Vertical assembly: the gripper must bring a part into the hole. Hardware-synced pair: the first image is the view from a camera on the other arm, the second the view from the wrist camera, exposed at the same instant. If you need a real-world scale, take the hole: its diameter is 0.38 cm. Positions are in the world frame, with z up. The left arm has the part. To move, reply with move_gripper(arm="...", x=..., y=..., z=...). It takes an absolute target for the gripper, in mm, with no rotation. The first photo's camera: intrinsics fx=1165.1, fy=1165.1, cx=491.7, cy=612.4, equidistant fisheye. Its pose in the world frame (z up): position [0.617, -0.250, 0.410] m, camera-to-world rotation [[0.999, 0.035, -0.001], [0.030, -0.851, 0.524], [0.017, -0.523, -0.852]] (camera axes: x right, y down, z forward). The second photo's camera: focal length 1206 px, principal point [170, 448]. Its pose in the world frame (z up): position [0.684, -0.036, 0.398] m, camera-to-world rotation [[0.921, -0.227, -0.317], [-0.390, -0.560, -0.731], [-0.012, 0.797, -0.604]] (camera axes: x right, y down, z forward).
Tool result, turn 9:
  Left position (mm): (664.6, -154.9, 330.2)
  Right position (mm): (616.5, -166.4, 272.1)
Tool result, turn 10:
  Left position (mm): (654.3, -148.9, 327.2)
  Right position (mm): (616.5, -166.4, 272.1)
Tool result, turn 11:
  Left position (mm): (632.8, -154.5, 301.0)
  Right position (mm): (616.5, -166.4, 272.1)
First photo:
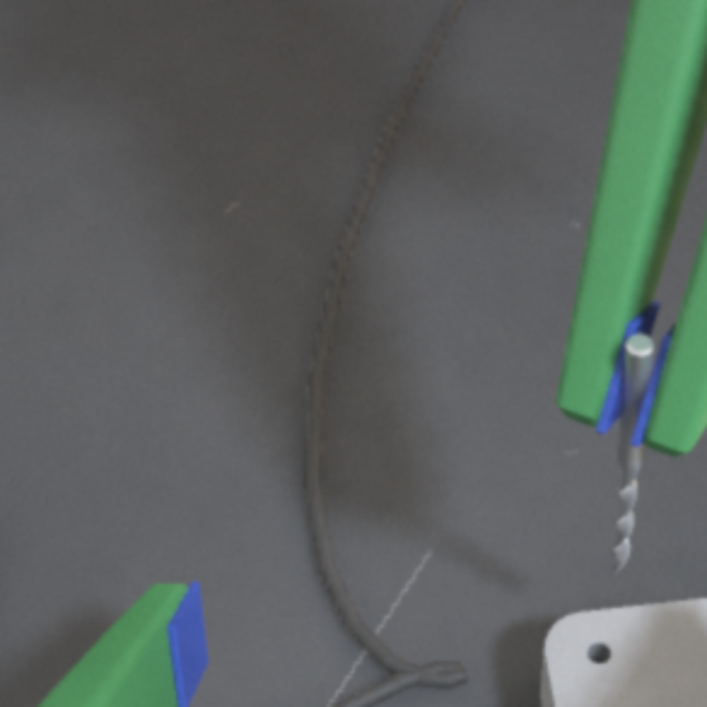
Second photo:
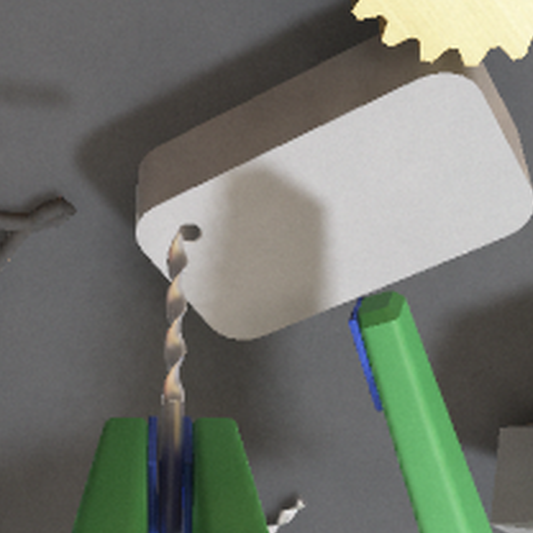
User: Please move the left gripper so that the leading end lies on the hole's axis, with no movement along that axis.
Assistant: move_gripper(arm="left", x=630.8, y=-163.6, z=301.0)
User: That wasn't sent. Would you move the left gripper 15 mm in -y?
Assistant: move_gripper(arm="left", x=632.8, y=-169.5, z=301.0)
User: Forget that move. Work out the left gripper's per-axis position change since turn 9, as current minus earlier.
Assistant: (-31.8, 0.4, -29.2)
